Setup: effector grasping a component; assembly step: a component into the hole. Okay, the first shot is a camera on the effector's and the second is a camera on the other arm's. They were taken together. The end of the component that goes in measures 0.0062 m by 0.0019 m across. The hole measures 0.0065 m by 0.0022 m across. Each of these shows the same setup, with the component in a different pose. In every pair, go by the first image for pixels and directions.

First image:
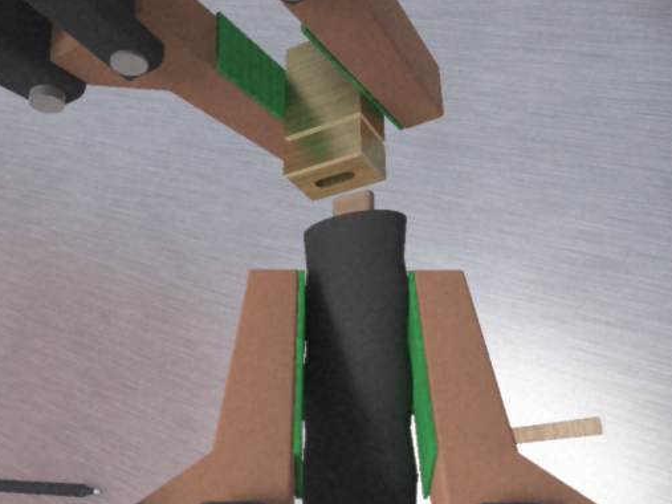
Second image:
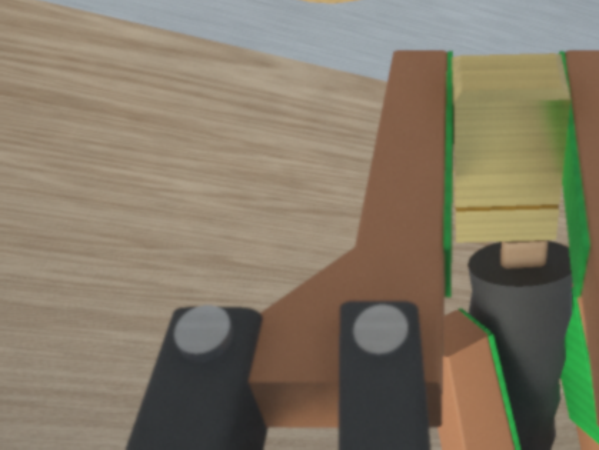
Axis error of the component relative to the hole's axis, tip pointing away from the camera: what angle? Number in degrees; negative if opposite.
0

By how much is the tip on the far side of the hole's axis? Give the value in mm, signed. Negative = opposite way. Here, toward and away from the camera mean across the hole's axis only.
-1.4

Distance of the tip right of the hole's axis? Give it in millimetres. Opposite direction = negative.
2.6

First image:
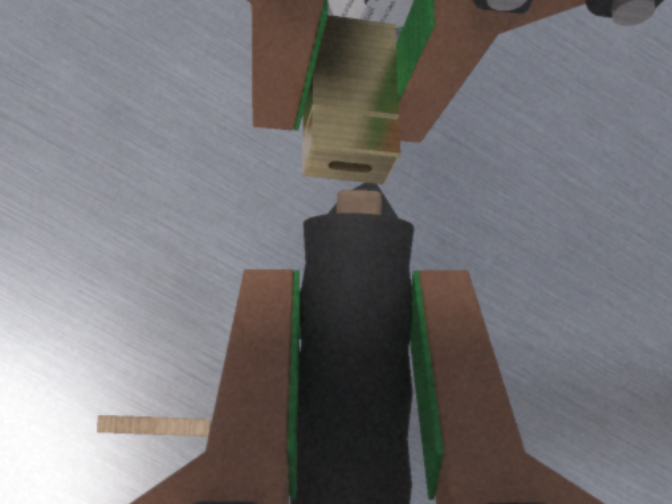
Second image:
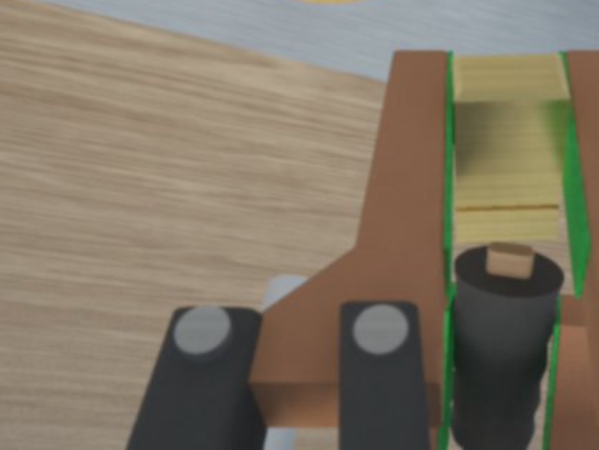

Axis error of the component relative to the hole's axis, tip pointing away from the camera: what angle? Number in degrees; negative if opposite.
-4

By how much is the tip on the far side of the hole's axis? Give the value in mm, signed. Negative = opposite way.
-0.7

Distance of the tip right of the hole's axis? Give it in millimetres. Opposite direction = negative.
1.3

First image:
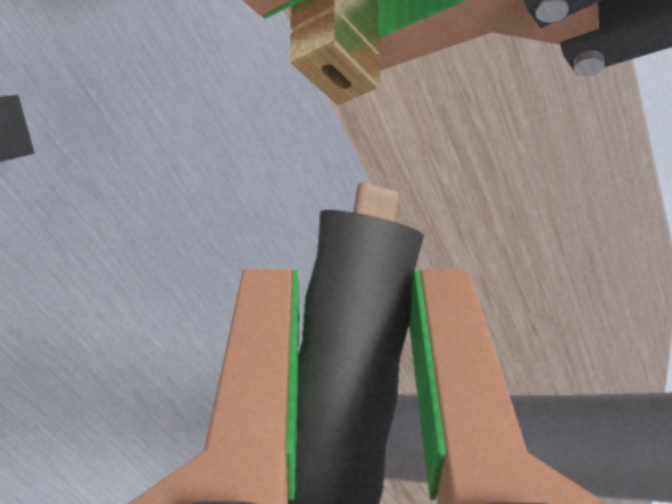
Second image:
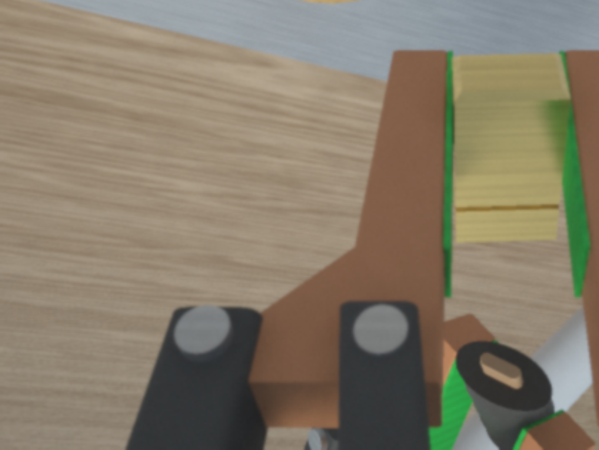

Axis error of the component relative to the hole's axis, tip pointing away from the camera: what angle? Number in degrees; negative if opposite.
-16

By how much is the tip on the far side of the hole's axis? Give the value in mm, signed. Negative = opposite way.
-4.2

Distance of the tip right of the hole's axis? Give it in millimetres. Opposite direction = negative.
5.8

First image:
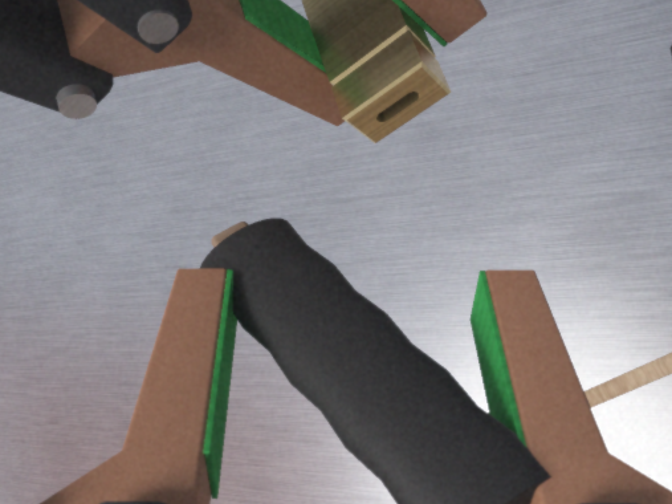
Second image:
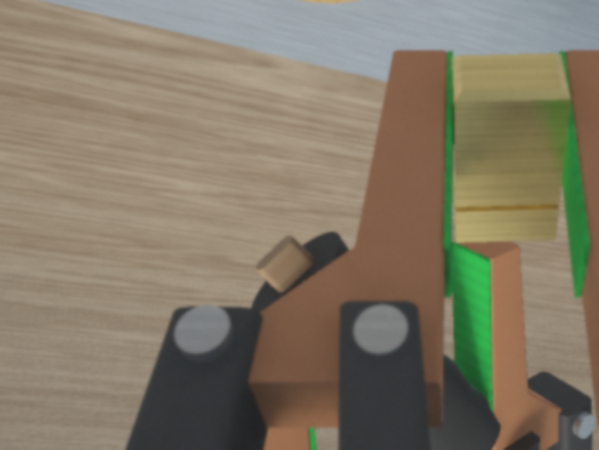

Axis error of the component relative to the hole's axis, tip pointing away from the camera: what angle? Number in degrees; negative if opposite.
13

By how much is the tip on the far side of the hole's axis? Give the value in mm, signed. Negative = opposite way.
11.9

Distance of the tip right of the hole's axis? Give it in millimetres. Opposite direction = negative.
-27.4

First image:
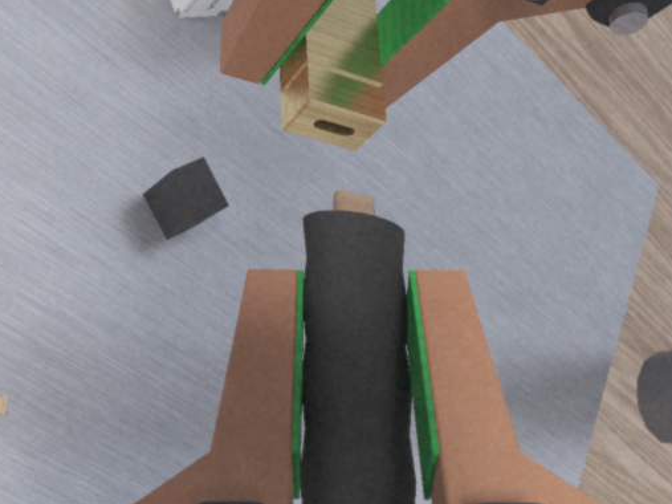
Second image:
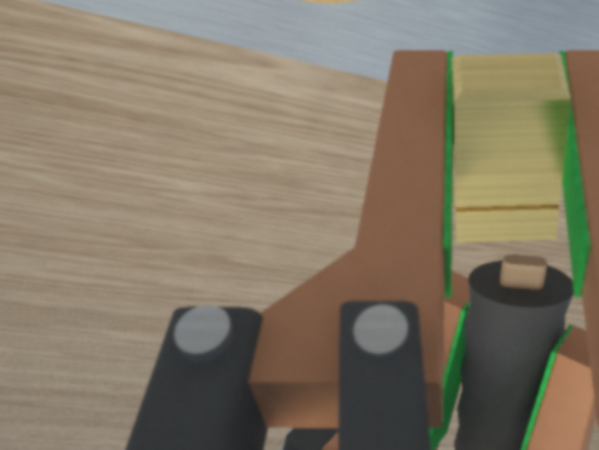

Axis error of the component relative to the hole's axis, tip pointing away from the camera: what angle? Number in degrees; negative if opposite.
2

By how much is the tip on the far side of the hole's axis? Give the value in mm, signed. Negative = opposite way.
2.8

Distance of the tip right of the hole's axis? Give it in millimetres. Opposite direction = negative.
2.2

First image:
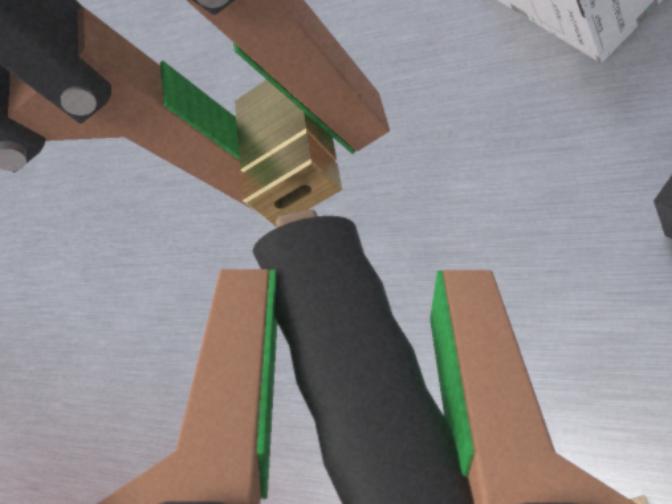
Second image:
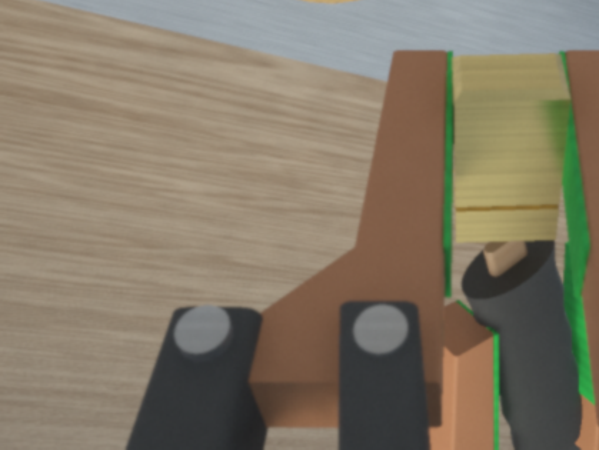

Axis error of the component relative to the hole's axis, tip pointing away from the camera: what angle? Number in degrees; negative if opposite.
4

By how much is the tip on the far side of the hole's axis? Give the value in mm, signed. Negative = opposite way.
0.1

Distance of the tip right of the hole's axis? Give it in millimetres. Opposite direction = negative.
0.0
